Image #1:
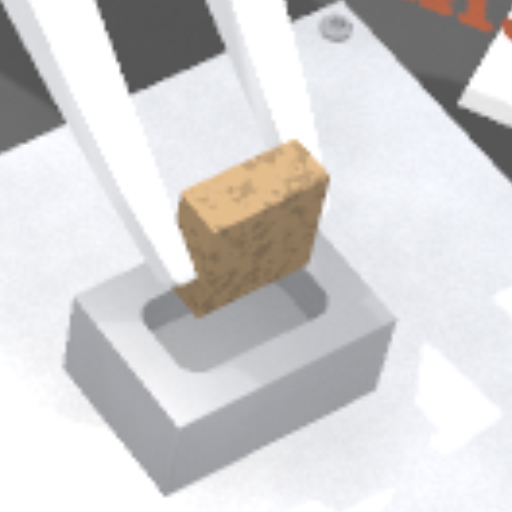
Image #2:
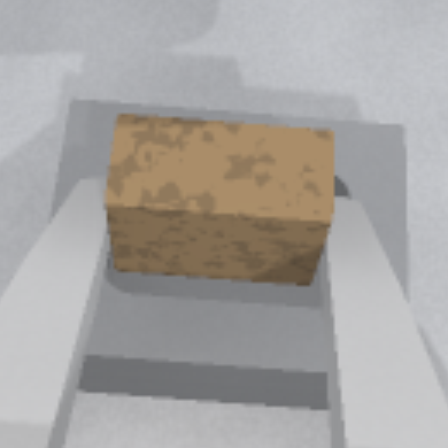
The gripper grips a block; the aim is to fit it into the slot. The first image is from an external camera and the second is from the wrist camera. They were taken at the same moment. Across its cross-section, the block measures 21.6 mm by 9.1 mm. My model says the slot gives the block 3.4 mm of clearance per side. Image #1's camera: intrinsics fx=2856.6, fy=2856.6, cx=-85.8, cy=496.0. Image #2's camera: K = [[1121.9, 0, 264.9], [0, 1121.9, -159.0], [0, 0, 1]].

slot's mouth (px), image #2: (229, 229)
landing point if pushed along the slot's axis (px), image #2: (215, 252)
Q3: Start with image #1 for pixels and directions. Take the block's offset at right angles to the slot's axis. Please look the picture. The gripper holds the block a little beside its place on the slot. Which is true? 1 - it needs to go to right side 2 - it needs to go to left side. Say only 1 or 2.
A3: 1
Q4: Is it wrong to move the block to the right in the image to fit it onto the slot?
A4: No
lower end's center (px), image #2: (216, 236)
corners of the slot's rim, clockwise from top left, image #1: (131, 308), (278, 237), (338, 306), (189, 380)
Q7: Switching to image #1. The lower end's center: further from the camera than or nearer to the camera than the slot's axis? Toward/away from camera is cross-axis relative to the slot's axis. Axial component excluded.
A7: further
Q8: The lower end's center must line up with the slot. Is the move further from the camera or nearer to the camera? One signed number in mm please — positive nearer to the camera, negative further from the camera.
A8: 3
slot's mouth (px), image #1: (235, 307)
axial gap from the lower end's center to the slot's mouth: 5 mm
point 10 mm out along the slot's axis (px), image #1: (244, 268)
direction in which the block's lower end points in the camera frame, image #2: [-0.06, 0.60, 0.79]
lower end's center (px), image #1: (237, 271)
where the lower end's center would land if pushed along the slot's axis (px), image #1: (232, 292)
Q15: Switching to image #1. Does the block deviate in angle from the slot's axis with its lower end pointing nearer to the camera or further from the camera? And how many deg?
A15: 0°
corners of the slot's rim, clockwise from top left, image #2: (116, 154), (351, 172), (350, 310), (96, 291)
